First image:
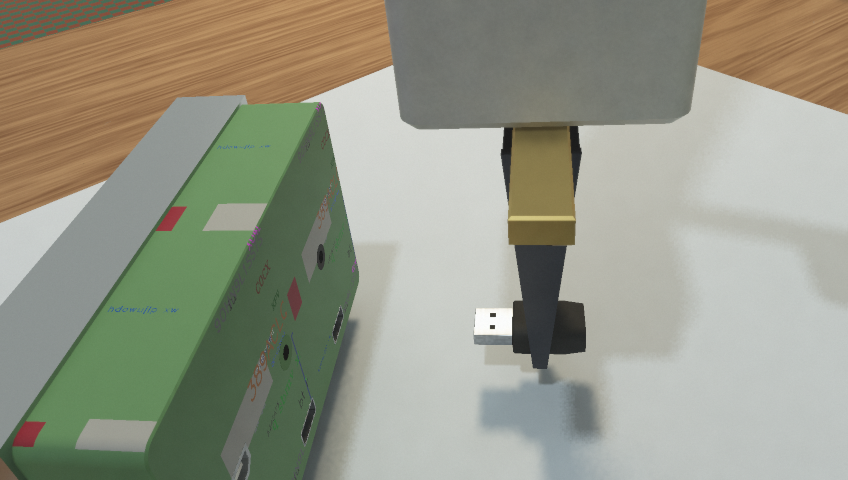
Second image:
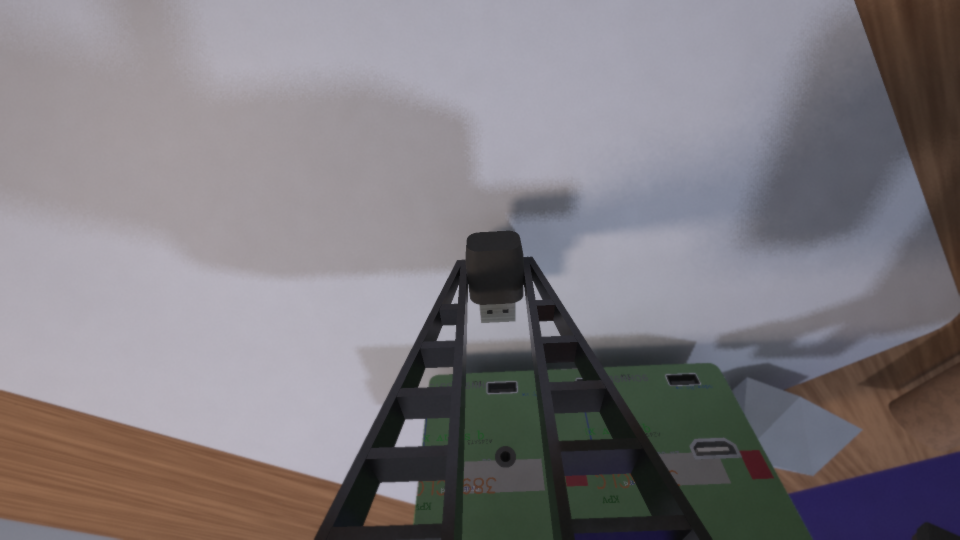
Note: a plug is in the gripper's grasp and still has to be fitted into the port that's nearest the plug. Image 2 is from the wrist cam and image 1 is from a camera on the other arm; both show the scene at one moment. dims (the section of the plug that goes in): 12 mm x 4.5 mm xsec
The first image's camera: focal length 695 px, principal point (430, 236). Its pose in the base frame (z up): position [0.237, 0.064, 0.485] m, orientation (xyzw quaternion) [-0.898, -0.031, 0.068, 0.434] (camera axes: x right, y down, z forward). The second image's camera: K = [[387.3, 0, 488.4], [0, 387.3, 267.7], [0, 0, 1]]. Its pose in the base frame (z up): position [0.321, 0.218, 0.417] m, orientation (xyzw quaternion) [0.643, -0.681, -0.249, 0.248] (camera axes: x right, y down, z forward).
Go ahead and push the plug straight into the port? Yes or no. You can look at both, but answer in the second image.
Yes. It's lined up and straight, so slide it straight in.
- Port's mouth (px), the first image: (337, 324)
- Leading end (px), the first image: (474, 326)
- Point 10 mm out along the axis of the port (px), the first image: (367, 325)
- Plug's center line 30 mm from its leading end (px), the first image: (571, 327)
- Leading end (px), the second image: (498, 317)
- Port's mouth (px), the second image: (502, 387)
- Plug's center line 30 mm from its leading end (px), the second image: (493, 250)
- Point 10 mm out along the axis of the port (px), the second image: (501, 374)
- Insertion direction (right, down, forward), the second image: [0.05, 0.75, 0.66]
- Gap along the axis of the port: 4.46 cm
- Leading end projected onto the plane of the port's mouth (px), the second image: (501, 387)
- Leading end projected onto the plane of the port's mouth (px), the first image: (337, 324)
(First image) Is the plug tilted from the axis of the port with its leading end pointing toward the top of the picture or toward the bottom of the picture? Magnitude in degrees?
0°
